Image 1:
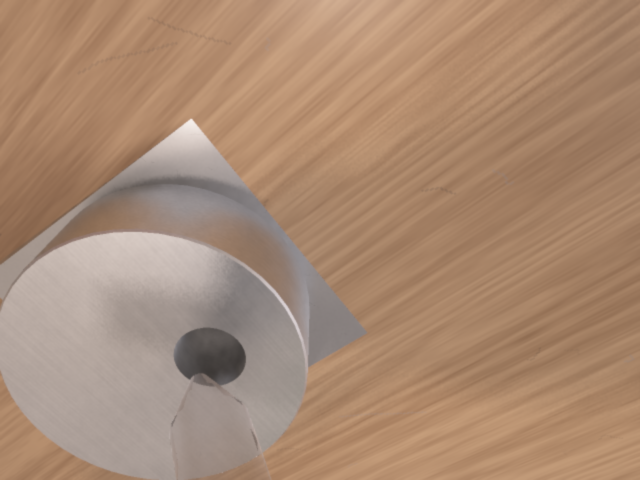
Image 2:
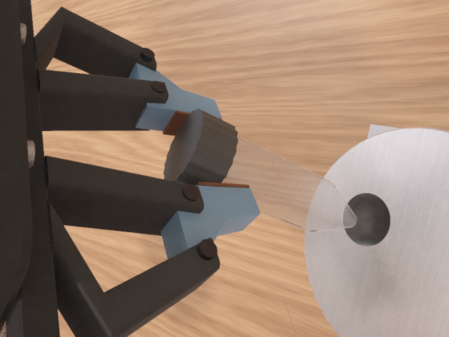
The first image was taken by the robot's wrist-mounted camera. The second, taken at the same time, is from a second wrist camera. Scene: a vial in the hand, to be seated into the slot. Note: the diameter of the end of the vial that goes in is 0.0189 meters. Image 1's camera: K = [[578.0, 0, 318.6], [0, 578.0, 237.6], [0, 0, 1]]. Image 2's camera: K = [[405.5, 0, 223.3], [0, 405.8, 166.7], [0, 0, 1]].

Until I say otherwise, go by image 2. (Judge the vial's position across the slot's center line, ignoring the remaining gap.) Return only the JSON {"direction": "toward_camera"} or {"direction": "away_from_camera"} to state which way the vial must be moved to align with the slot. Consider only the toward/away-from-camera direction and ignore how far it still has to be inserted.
{"direction": "away_from_camera"}
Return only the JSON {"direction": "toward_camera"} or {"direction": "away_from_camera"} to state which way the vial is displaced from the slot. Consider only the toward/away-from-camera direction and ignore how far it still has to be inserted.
{"direction": "toward_camera"}
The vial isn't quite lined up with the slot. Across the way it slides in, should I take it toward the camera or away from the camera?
away
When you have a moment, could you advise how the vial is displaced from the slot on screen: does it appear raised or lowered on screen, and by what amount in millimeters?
Lowered, 0.9 mm
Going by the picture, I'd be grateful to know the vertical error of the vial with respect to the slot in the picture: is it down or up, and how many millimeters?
Down, 0.9 mm
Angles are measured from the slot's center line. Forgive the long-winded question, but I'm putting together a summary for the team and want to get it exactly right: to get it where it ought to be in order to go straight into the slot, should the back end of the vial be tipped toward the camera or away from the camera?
Toward
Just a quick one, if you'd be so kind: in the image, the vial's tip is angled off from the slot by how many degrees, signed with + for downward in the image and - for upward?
+15.7°
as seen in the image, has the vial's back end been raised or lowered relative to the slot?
it's been raised.
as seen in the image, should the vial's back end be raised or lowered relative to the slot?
it should be lowered.
